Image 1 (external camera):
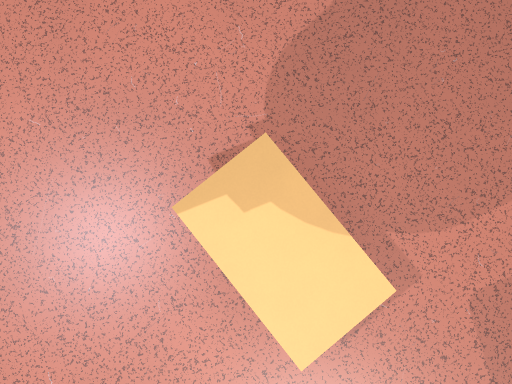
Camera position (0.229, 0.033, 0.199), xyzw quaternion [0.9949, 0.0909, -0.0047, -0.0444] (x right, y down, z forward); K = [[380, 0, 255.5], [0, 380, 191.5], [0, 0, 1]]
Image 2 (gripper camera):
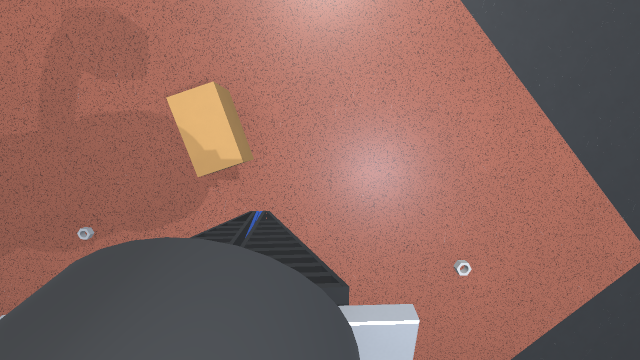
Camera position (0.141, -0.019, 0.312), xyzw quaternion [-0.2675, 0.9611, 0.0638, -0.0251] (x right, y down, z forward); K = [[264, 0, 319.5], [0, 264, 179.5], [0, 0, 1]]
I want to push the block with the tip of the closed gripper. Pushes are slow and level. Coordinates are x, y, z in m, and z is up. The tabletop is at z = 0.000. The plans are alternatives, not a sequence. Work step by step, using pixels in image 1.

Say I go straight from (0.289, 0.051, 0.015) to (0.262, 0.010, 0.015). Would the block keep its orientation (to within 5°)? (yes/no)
Center of mass: (279, 245)
Path: (384, 213) to (315, 288)
Looking along the push, its line passes 0.027 m left of the center of mass.
Pushing on the left turns it clockwise.
Answer: no

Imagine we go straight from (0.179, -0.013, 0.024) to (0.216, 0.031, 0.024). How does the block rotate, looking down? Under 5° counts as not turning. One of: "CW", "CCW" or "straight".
Center of mass: (279, 245)
Path: (126, 307) to (227, 225)
Looking along the push, its line passes 0.022 m left of the center of mass.
Pushing on the left turns it clockwise.
Answer: CW

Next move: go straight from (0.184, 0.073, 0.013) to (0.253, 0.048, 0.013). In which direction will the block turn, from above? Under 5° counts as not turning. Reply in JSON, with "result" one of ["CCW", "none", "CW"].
Center of mass: (279, 245)
Path: (182, 130) to (309, 205)
Looking along the push, its line passes 0.024 m left of the center of mass.
Pushing on the left turns it clockwise.
Answer: {"result": "CW"}
